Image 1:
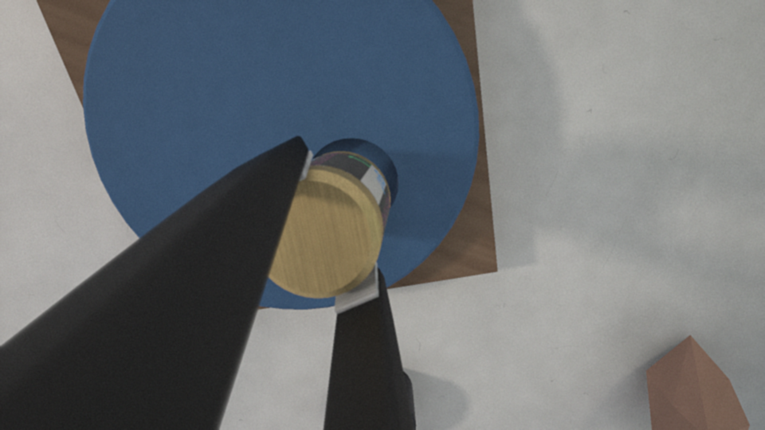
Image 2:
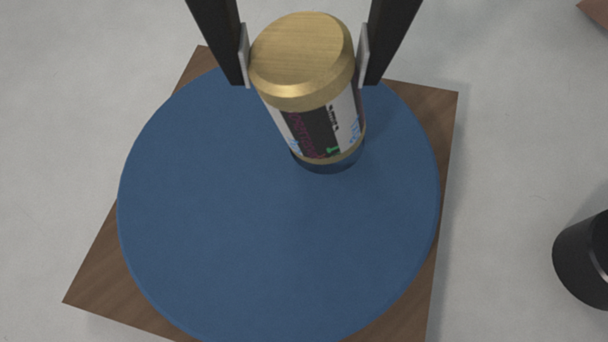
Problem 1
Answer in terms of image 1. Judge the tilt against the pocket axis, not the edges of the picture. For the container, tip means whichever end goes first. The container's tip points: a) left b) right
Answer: b
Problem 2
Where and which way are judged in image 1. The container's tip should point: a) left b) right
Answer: a
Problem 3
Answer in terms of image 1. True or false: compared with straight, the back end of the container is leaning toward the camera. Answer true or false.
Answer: true
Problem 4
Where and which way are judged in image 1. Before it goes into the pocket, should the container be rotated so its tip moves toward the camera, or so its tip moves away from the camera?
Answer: It should be rotated so its tip moves toward the camera.
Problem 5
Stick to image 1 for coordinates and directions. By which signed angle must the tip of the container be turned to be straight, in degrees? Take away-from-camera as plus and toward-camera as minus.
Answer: -8°
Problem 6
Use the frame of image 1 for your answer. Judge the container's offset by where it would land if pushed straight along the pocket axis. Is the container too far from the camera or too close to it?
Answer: Too far from the camera, by 1.4 mm.
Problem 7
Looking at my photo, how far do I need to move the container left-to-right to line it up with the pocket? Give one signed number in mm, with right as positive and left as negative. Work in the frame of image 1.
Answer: +1.9 mm
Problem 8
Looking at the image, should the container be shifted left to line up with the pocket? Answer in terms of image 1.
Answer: No
